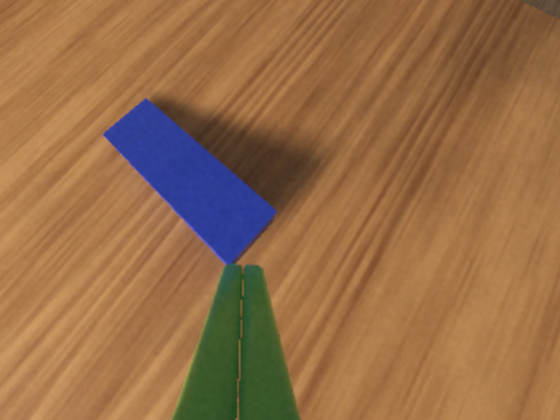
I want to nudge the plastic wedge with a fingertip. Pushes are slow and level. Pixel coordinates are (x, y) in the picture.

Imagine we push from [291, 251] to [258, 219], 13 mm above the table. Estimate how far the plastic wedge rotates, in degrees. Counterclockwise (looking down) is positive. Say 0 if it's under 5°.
0
